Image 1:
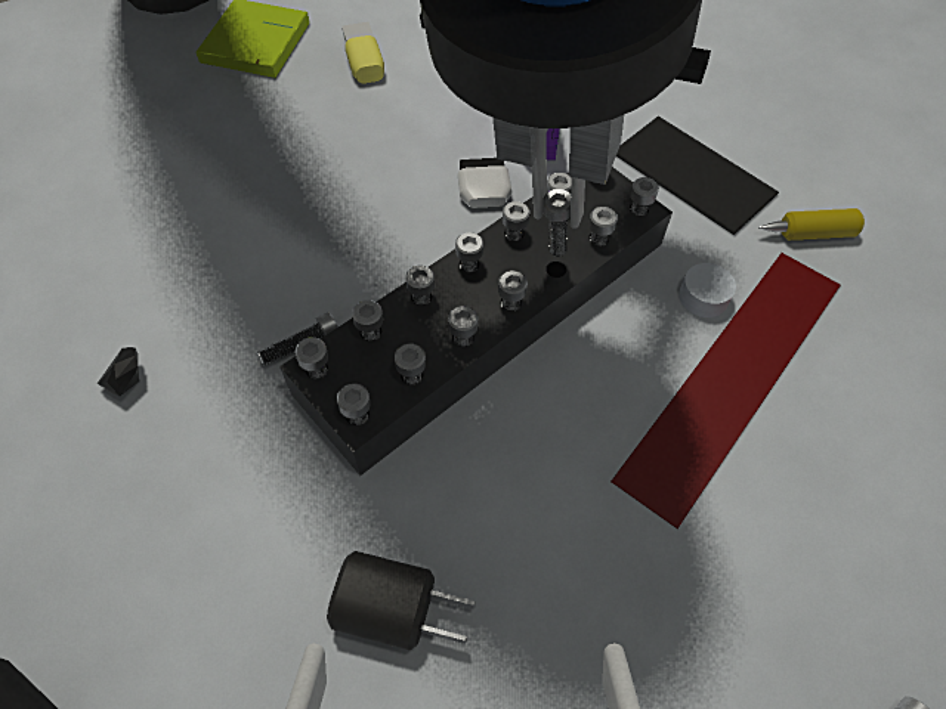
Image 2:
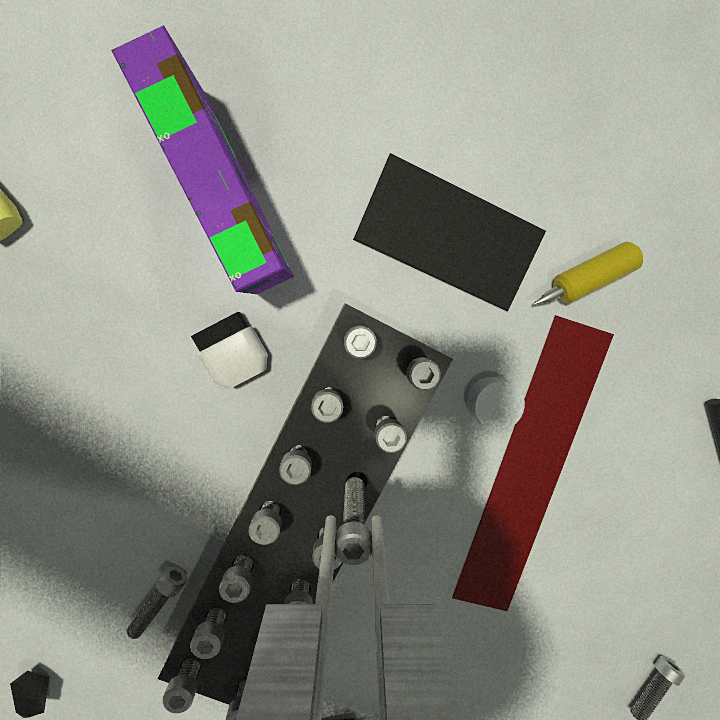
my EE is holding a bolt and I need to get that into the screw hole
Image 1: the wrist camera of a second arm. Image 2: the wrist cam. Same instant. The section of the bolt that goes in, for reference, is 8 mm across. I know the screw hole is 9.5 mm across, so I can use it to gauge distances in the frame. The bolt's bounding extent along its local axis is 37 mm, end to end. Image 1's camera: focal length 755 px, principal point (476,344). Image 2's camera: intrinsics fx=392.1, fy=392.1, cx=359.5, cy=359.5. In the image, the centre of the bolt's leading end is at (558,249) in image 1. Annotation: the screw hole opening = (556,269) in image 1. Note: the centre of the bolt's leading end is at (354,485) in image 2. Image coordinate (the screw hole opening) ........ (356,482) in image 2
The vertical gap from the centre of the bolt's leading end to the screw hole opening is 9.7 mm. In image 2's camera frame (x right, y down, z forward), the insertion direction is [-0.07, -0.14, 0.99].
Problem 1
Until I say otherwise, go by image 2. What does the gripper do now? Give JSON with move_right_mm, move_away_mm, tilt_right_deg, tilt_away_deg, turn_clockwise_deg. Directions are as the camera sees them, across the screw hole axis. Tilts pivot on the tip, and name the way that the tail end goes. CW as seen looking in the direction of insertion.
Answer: {"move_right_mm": 1.0, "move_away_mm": 3.5, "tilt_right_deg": 5, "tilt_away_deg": -7, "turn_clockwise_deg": 0}
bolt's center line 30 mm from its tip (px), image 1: (558,210)
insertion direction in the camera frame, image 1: [-0.02, 0.53, 0.85]
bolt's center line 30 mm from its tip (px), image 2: (353,535)
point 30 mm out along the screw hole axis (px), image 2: (361,518)
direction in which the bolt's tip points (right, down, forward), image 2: [0.00, -0.27, 0.96]
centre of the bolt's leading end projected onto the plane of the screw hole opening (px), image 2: (353,475)
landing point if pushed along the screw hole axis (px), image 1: (555,263)
